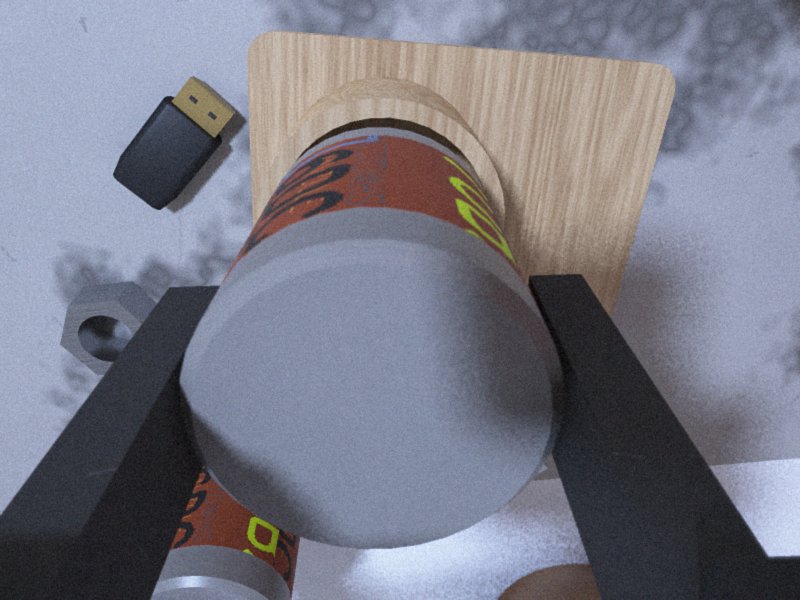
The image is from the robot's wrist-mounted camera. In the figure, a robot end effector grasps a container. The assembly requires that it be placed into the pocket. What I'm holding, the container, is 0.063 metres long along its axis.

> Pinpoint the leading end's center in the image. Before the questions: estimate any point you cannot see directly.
(380, 239)

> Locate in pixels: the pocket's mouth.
(383, 225)

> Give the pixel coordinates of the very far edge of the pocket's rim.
(384, 316)

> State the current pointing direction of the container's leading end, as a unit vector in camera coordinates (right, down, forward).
[-0.01, -0.47, 0.88]

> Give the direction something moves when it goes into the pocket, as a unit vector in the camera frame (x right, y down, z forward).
[-0.03, -0.47, 0.88]

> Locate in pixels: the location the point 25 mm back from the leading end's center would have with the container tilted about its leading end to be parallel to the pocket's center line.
(381, 291)

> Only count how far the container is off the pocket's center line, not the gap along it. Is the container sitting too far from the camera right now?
No

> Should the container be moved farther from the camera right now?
Yes

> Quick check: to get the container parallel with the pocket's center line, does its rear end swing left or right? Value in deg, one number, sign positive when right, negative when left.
1

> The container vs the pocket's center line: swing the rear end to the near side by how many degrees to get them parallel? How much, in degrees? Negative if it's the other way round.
0

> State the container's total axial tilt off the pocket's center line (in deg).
1
